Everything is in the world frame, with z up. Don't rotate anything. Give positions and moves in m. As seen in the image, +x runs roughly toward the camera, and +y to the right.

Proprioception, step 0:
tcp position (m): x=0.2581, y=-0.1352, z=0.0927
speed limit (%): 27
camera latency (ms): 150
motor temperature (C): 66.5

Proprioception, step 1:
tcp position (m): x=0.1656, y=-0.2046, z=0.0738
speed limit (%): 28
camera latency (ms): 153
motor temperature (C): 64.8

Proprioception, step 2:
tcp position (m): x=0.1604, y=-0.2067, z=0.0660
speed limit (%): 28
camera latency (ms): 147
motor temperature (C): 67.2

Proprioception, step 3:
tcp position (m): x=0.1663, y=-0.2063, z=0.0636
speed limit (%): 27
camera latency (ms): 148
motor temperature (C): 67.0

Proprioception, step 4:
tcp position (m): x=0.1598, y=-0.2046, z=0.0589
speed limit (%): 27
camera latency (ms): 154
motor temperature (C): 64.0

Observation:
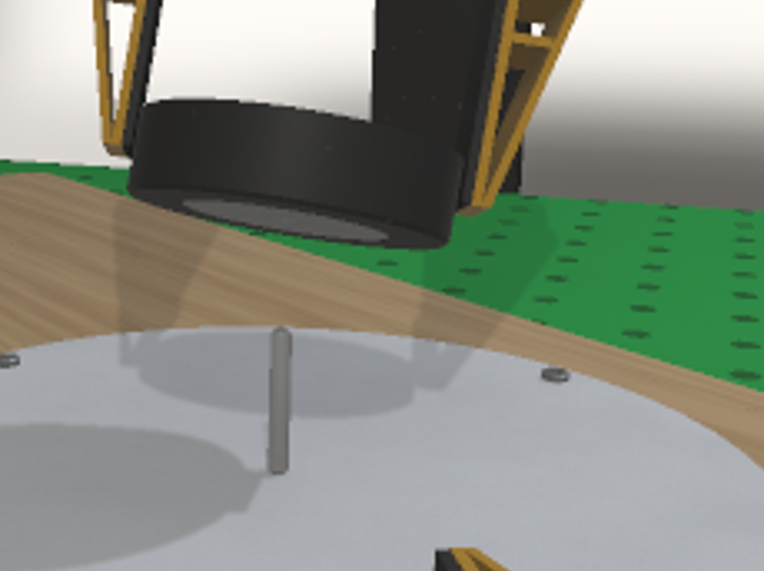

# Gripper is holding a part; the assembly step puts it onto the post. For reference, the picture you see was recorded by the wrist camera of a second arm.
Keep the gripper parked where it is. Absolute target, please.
x=0.1598, y=-0.2046, z=0.0589
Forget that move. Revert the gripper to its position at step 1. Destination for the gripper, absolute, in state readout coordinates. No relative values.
x=0.1656, y=-0.2046, z=0.0738
